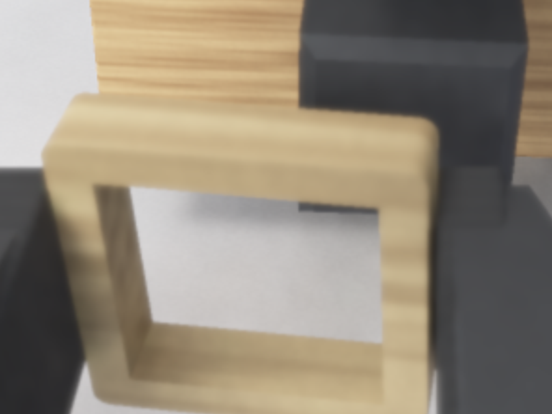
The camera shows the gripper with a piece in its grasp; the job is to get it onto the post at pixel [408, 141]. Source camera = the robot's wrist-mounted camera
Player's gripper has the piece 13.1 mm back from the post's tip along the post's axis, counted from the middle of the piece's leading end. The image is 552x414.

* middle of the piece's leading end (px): (264, 241)
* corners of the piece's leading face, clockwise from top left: (69, 88), (438, 117), (435, 376), (119, 345)
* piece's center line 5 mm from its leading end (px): (250, 284)
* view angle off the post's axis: 37°
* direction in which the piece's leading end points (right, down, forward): [0.12, -0.58, 0.81]
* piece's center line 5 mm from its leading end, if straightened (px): (258, 283)
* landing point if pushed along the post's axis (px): (277, 147)
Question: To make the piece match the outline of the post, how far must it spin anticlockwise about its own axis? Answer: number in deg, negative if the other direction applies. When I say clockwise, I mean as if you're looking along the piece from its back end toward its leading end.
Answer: -3
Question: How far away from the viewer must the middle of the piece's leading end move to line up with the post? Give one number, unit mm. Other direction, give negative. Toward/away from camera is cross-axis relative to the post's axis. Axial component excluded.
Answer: -1.8
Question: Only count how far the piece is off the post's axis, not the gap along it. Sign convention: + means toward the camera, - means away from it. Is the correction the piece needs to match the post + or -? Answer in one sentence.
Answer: The correction is +.
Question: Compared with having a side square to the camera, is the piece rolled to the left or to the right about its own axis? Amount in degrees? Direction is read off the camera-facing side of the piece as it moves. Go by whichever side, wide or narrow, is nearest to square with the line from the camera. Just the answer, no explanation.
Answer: 17° left
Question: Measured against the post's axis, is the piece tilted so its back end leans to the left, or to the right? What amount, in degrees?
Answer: 7° left
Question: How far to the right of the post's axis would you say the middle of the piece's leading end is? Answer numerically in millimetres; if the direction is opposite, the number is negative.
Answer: -12.0
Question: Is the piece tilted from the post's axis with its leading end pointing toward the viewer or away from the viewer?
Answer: toward
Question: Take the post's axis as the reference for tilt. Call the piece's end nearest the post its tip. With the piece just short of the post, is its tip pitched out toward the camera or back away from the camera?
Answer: Out toward the camera
